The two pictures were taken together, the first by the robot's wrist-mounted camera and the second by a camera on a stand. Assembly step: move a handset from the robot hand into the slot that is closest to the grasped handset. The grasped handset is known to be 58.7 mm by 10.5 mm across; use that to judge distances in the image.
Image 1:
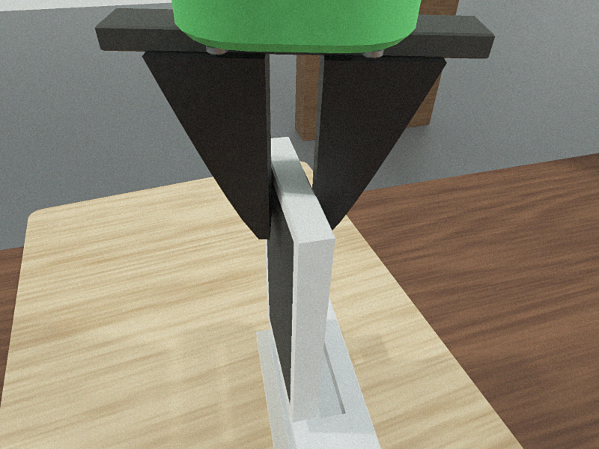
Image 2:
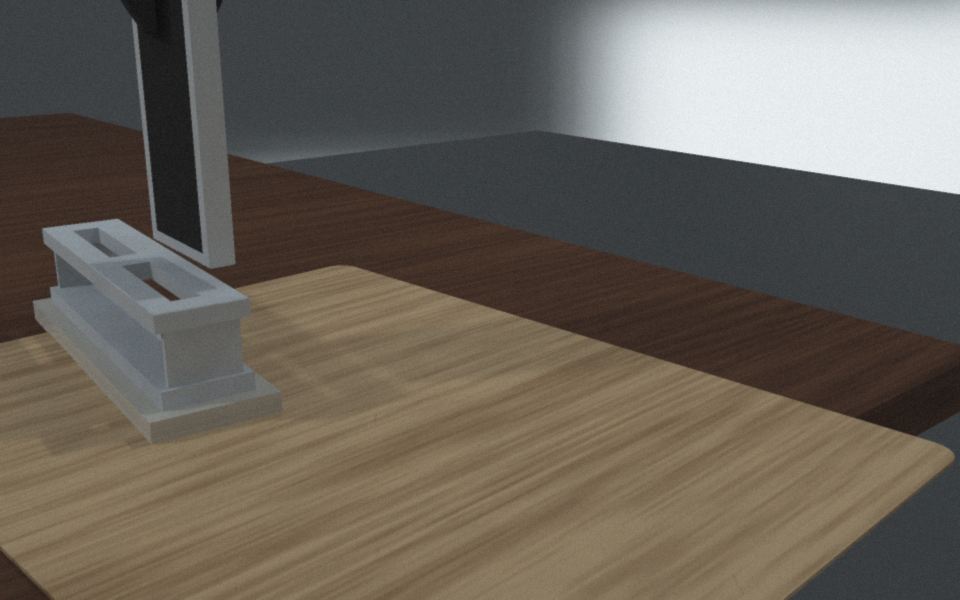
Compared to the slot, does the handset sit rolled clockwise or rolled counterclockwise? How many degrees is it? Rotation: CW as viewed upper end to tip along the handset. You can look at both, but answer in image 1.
counterclockwise, 2°
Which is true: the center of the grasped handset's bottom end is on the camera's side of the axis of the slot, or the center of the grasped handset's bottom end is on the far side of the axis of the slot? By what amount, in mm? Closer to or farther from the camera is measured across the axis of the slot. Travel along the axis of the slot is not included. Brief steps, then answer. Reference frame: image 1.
Image 1: tip at (289, 361), slot at (317, 358)
Image 2: tip at (192, 251), slot at (159, 280)
Let g be the gap along the axis, d the offset away from image 1's camera, and s the offset to the right in image 1
s ≈ -13.9 mm
In image 1 it looks -3.0 mm out along the axis: 0.54 g + 0.84 d + 0.05 s = -3.0
In image 2 it looks 10.3 mm out along the axis: 0.96 g - 0.27 d - 0.01 s = 10.3
Solving: g = 8.3 mm, d = -8.1 mm
So: camera's side, 8.1 mm
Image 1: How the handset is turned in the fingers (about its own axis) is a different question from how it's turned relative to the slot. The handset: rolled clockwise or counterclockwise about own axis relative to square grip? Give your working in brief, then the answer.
Across its tip, its midline runs from (280, 363) to (298, 360)
Square in the fingers, that would run from (280, 361) to (298, 362)
So it's rolled about 14° counterclockwise
So: counterclockwise
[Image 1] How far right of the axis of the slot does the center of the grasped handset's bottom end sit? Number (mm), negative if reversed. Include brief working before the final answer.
Tip at (289, 361), slot at (317, 358)
Gap along the axis ≈ 8.3 mm
Pushed straight in, it lands at (289, 371)
Its miss has a component of 27.8 px left
Scale that way ≈ 1.99 px/mm
Offset = 27.8 / 1.99 = 14.0 mm
So: -14.0
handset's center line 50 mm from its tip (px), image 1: (290, 293)
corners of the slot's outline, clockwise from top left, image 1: (295, 314), (315, 311), (345, 413), (321, 418)
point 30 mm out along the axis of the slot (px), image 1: (321, 322)
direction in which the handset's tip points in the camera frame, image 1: [-0.01, 0.77, 0.64]
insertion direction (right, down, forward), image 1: [-0.01, 0.77, 0.64]
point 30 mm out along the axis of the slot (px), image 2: (152, 205)
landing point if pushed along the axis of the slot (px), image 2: (194, 271)
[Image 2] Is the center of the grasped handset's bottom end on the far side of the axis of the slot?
yes
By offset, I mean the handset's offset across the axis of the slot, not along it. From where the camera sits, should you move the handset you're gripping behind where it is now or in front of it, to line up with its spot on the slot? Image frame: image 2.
In front
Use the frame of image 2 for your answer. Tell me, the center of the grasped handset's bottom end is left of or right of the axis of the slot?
right
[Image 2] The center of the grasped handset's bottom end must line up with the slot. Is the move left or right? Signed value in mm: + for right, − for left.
-13.5
